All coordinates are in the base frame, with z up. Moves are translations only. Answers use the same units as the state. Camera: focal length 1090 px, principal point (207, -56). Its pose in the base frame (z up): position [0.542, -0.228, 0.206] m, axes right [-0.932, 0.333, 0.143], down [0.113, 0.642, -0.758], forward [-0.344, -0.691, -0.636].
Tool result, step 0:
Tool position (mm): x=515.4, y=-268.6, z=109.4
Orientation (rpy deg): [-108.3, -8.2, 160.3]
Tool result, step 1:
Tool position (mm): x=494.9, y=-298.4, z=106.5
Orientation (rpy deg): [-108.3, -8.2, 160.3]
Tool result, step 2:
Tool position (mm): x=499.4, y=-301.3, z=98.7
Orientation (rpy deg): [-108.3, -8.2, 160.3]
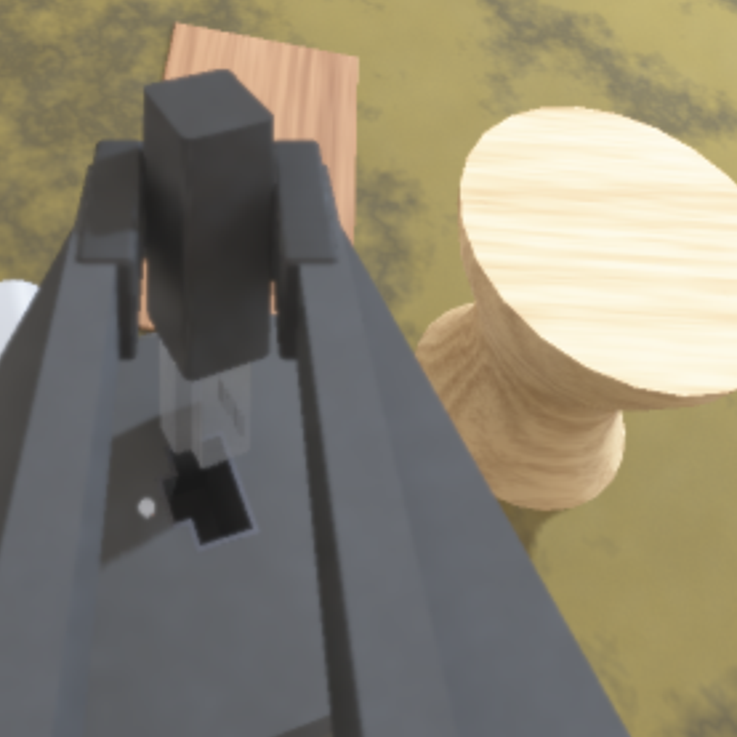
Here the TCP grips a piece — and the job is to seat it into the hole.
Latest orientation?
[-108.3, -8.2, 160.3]
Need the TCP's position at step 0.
x=515.4, y=-268.6, z=109.4
